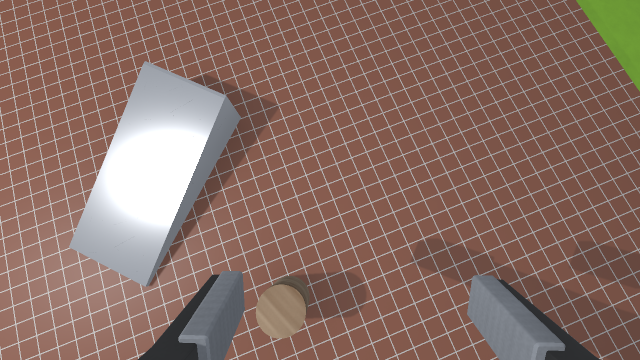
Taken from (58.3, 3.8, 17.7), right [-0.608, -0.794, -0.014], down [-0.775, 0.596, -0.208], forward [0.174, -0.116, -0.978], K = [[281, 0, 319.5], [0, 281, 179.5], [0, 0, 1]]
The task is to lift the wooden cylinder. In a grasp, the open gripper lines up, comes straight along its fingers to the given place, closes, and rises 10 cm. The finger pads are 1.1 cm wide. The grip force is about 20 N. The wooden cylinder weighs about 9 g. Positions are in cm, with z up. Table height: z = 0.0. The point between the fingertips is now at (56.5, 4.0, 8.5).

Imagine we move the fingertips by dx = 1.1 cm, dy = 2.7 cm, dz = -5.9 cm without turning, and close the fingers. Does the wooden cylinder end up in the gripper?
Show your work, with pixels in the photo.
Open fingertips: (219, 285) and (355, 288)
Their height above the table: 2.5 cm
Way in: clear.
The fingers overlap it by 1.2 cm from their tips.
Width at the pads: 2.3 cm
Once gripped, the pads press on it head-on.
Weight: about 9 g
Center of mass: (285, 303)
The pads can hold that.
Answer: Yes.
